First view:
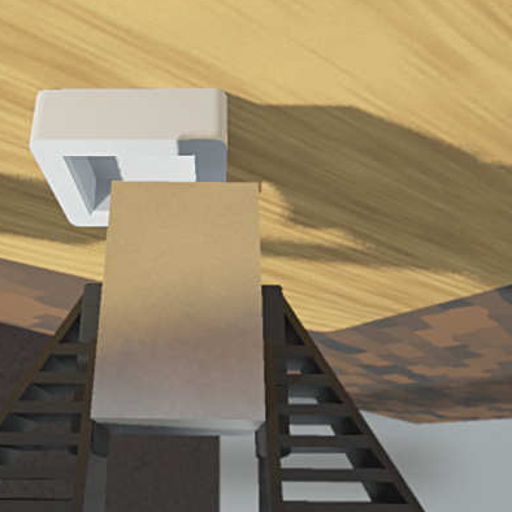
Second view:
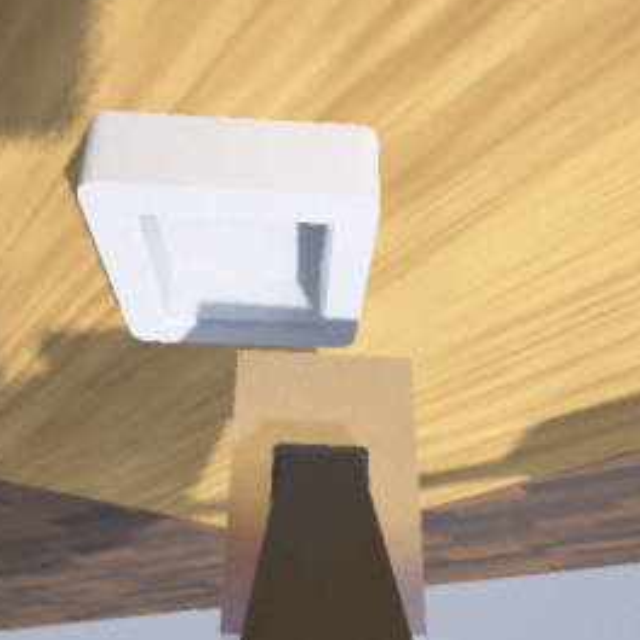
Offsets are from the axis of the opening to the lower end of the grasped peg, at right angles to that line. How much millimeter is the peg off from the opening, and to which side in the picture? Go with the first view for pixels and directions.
11.0 mm to the right
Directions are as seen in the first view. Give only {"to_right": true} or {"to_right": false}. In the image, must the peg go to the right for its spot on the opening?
{"to_right": false}
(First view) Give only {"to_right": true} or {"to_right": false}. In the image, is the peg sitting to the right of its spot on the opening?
{"to_right": true}
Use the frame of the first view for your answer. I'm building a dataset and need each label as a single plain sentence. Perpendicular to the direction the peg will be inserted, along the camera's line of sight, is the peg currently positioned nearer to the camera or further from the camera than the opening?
It is positioned nearer to the camera.
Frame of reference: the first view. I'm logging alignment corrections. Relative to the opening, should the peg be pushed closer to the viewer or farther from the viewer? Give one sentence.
It should be pushed farther from the viewer.
